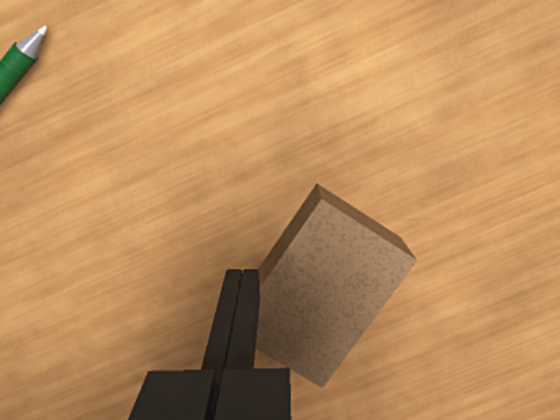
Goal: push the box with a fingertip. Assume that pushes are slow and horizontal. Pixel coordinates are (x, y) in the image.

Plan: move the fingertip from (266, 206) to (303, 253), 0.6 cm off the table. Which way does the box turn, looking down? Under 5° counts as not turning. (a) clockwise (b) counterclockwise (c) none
c

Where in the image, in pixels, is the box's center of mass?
(319, 282)

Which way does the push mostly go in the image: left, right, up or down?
down
